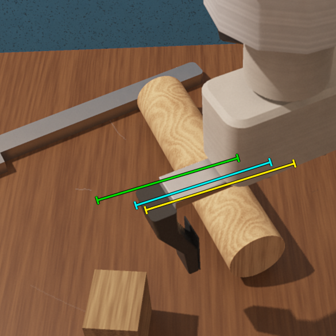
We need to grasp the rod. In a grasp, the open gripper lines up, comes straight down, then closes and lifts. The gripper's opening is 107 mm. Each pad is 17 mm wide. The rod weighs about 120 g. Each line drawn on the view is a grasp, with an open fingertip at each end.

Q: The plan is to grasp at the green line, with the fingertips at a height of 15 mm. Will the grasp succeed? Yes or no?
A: Yes
